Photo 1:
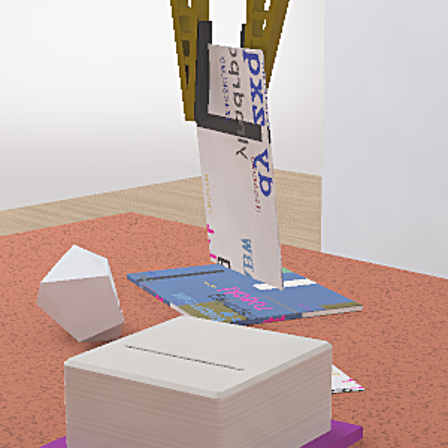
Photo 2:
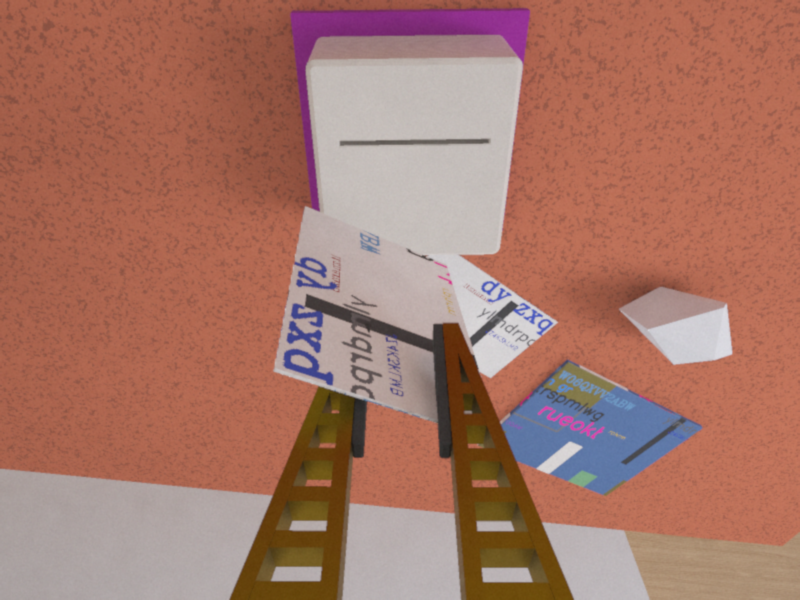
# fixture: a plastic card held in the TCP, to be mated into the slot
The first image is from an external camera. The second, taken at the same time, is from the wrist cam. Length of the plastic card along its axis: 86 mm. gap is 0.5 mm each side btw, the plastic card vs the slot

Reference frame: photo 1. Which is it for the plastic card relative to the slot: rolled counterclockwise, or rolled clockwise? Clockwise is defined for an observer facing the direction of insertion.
Clockwise

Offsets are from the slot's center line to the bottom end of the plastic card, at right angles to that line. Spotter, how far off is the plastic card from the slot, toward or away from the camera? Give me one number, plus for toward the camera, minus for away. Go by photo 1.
-10.5 mm

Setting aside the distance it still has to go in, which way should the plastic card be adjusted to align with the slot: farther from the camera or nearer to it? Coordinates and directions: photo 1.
Nearer

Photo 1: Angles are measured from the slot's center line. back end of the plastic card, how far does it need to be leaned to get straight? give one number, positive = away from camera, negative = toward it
+3°

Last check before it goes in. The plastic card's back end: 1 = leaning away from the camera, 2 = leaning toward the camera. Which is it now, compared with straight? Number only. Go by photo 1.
2
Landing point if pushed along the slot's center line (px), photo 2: (378, 198)

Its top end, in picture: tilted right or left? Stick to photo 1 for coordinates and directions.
left
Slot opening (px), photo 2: (414, 142)
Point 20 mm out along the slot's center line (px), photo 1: (181, 305)
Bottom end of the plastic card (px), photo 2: (378, 237)
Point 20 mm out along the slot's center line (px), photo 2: (417, 165)
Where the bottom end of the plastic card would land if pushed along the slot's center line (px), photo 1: (245, 348)
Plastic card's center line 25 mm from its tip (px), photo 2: (381, 272)
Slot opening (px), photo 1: (182, 357)
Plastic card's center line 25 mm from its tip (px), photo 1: (239, 210)
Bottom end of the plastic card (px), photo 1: (245, 274)

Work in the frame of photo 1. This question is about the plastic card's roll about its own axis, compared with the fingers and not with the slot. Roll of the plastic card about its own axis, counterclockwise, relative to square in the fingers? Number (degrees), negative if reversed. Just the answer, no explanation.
-26
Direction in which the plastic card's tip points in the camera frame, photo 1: [0.13, 0.94, 0.32]

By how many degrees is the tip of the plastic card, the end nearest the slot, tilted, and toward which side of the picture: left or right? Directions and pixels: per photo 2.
3° to the left

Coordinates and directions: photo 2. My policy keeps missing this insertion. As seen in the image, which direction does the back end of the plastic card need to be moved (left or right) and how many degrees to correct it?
Left, 3 degrees

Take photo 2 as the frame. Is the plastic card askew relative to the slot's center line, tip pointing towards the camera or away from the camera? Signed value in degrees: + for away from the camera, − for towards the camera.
5

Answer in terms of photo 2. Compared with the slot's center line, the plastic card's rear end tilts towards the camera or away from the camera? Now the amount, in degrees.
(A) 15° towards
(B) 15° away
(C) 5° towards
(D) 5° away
C
